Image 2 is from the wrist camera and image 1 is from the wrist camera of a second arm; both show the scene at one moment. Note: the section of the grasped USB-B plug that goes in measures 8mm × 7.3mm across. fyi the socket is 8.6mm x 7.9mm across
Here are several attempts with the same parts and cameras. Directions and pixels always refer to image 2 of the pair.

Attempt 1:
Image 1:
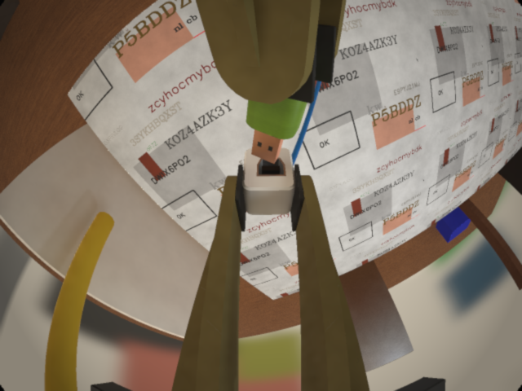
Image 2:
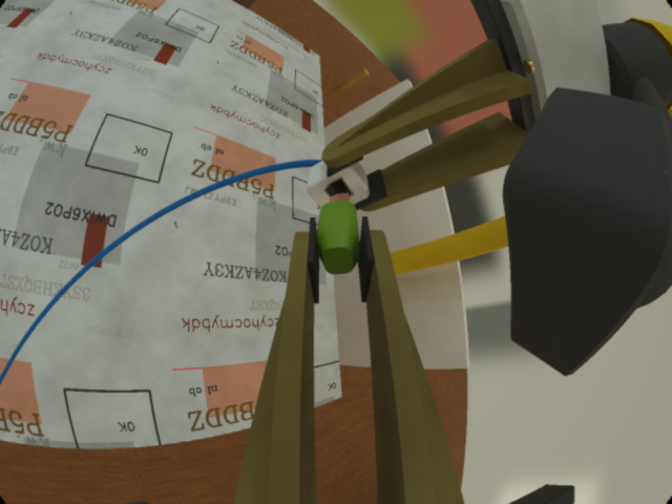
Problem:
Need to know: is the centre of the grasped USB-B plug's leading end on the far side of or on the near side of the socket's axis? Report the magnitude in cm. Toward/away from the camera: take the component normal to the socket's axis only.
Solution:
far side, 0.13 cm
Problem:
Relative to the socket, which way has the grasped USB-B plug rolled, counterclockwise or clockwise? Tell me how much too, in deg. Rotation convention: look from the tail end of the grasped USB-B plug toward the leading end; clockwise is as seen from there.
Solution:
clockwise, 24 degrees
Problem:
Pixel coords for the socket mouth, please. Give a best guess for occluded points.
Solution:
(338, 190)

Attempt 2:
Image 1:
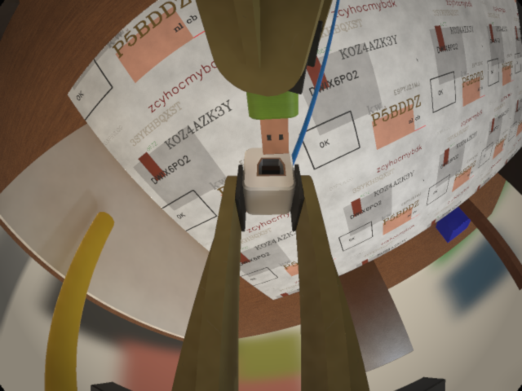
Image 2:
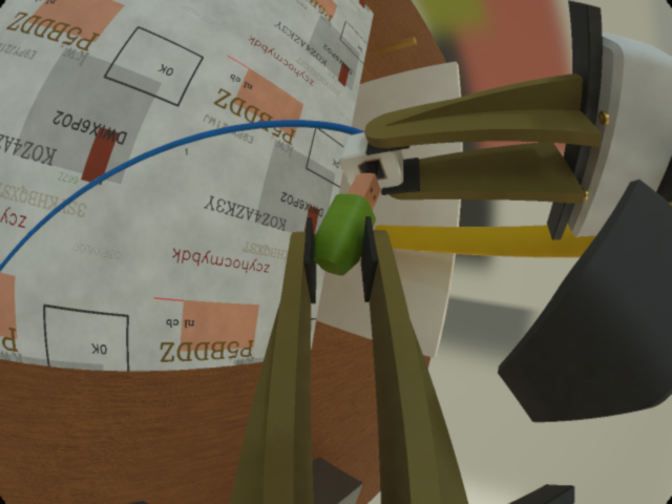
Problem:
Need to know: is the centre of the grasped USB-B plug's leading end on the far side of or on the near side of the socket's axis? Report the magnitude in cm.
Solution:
near side, 0.12 cm
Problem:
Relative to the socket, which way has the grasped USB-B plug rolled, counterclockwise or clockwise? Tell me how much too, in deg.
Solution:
clockwise, 2 degrees
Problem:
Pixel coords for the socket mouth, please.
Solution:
(372, 170)

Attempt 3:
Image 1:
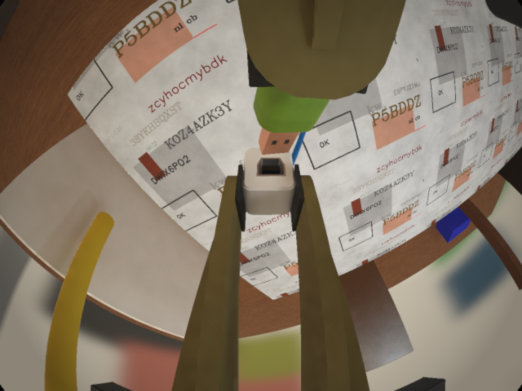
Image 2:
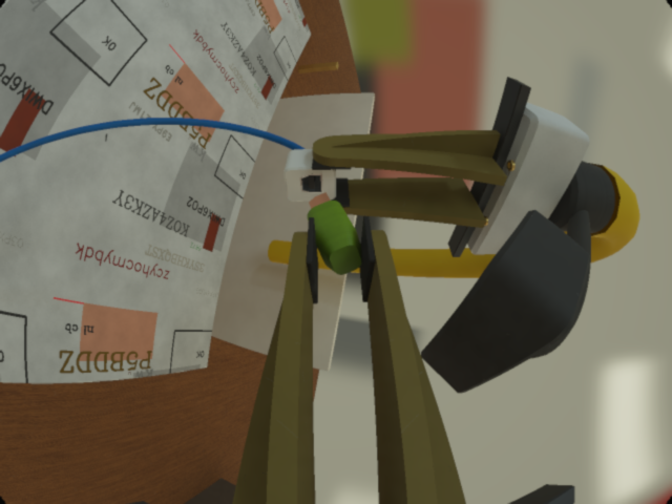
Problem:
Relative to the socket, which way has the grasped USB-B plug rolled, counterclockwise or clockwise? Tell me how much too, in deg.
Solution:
counterclockwise, 15 degrees
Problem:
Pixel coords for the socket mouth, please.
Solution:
(311, 184)

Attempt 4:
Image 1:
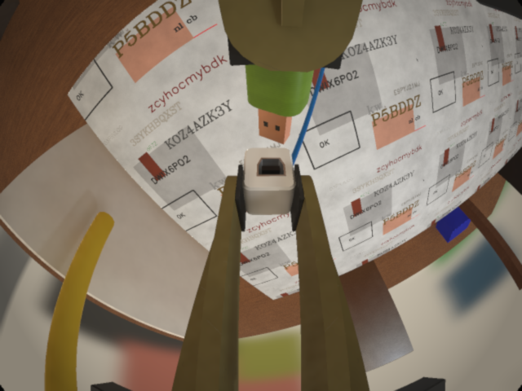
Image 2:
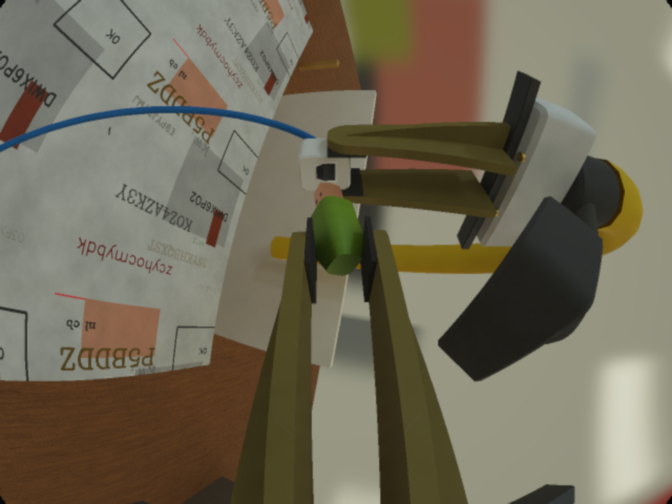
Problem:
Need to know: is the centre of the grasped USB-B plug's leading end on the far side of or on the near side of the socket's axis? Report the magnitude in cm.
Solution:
near side, 0.14 cm
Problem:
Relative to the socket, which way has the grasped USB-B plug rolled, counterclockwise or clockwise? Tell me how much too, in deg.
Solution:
clockwise, 28 degrees
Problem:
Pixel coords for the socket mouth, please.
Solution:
(325, 172)

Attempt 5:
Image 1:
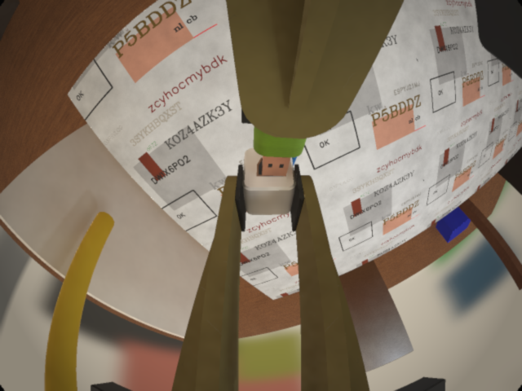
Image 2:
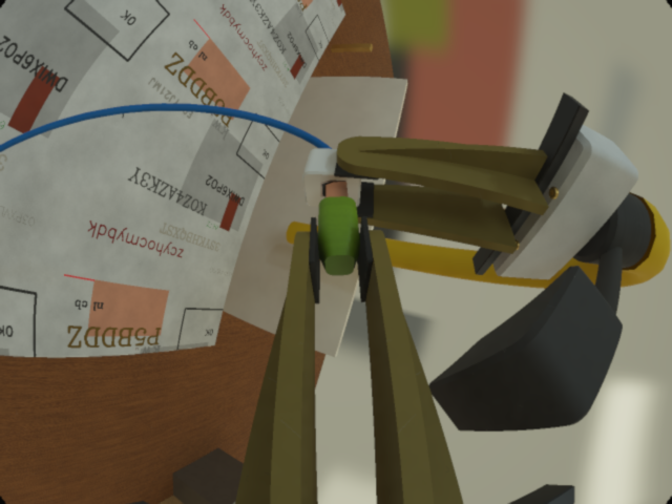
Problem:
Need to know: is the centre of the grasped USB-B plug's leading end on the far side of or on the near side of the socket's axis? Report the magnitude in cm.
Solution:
near side, 0.10 cm
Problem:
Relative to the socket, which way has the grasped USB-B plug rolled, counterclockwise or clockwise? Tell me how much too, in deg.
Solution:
0 degrees
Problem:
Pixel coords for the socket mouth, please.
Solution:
(332, 190)
